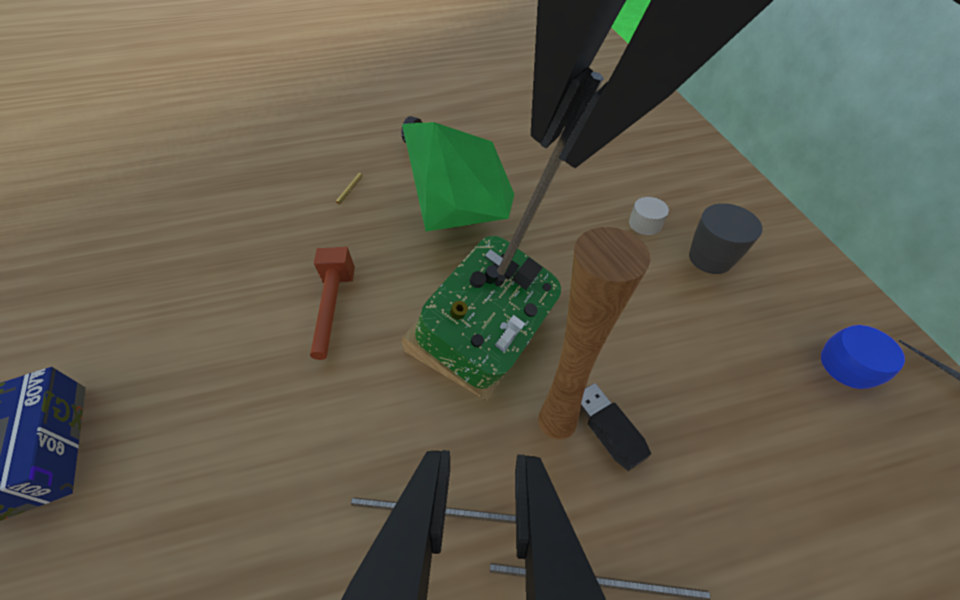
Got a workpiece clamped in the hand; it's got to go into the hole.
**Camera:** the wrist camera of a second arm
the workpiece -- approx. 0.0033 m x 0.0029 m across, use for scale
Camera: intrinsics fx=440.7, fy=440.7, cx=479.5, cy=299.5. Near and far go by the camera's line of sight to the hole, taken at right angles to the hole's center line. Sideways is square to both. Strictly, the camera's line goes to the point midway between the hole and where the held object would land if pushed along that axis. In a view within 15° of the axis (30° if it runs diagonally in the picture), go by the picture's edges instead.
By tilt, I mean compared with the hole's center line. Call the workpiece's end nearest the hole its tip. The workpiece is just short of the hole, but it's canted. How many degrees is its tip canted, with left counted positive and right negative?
-3°

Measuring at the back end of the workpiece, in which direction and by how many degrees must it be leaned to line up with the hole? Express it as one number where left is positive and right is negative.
-3°

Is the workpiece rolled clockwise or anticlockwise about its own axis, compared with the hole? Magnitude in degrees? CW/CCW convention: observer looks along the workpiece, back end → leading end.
Hard to tell from this view: probably between 15 degrees clockwise and 20 degrees anticlockwise. I'd look again from closer, or from another side.

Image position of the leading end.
(501, 271)

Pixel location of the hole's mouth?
(459, 307)

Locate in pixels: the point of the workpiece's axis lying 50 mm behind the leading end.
(549, 172)

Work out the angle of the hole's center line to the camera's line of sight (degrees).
28 degrees

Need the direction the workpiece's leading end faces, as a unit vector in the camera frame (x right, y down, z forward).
[-0.22, 0.47, 0.85]

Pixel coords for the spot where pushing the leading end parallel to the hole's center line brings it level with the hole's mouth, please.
(476, 313)

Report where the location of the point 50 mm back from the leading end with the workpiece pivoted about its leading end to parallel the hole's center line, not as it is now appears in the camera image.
(556, 177)

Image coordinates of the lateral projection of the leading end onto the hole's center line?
(481, 264)
